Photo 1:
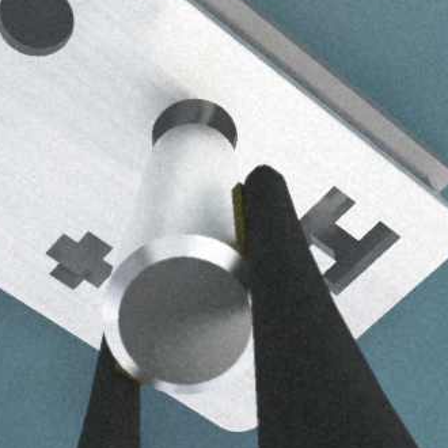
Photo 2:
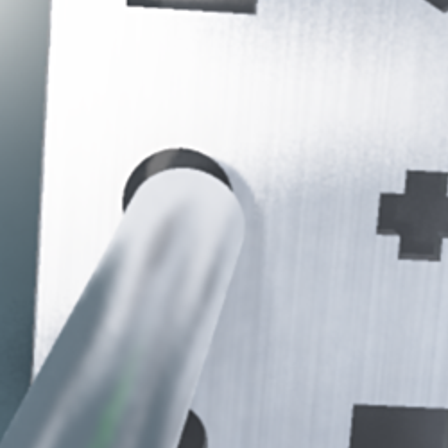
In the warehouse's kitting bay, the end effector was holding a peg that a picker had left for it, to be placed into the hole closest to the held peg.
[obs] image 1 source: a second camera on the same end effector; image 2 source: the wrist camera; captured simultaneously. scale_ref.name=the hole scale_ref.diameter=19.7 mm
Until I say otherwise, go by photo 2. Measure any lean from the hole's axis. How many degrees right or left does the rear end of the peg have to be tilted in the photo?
14° right.
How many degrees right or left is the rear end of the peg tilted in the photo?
14° left.
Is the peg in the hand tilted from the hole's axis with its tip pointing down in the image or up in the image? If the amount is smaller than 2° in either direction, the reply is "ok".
up
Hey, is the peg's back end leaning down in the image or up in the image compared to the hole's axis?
down
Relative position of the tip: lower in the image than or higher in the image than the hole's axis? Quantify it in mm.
0.0 mm
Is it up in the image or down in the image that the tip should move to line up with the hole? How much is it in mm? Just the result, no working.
0.0 mm
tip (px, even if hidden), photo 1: [192, 166]
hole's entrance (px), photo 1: [194, 138]
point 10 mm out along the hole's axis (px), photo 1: [195, 158]
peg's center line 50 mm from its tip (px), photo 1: [190, 215]
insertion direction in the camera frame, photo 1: [0.00, -0.49, 0.87]
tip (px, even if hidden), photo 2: [188, 218]
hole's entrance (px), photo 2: [178, 202]
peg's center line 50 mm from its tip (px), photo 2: [121, 375]
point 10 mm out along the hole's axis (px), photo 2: [181, 215]
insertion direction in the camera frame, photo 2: [-0.03, -0.18, 0.98]
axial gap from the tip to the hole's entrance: 12.4 mm
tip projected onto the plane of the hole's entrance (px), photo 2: [183, 202]
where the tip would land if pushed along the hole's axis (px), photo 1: [191, 141]
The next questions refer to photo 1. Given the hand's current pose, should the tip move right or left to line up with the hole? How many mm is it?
right, 0.6 mm
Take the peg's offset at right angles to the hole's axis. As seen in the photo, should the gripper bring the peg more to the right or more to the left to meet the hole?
It should bring it more to the right.
